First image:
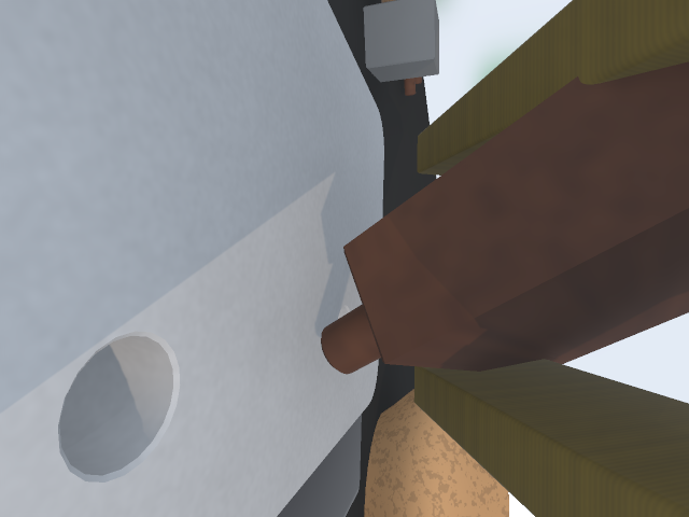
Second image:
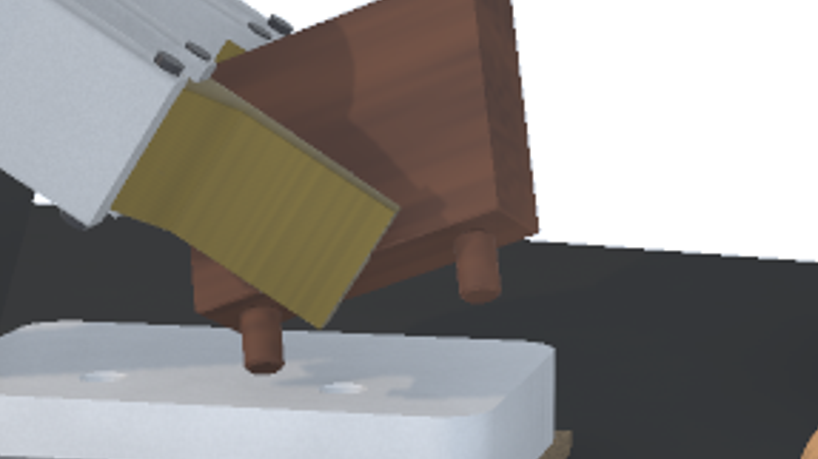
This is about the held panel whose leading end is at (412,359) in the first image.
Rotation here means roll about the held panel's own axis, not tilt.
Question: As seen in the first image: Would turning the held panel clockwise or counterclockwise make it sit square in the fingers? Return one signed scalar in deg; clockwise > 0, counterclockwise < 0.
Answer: -15
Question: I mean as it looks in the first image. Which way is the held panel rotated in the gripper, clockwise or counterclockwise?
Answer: Clockwise
